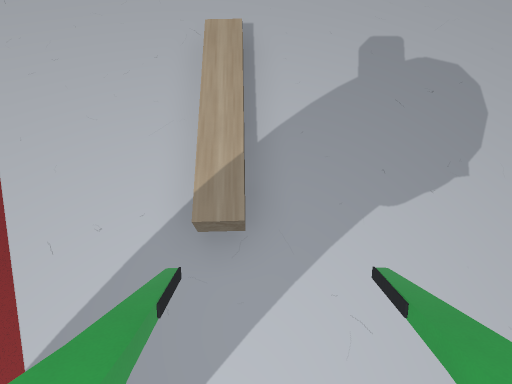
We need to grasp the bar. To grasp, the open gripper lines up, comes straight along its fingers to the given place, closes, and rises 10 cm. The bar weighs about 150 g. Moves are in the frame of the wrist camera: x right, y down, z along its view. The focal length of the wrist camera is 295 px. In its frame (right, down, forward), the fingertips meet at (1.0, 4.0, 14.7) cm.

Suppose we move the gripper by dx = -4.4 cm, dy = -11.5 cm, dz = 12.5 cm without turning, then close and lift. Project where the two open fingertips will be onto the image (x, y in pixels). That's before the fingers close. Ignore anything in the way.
(168, 111) and (271, 110)

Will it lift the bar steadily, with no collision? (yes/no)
yes

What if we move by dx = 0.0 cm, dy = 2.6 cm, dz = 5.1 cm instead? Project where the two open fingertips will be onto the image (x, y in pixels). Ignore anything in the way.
(200, 291) and (341, 290)

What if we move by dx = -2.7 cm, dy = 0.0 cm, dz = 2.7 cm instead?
(147, 260) and (308, 259)

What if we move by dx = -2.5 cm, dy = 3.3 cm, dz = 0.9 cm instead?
(138, 329) and (317, 328)

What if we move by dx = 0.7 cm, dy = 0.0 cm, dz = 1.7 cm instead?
(201, 264) and (372, 263)
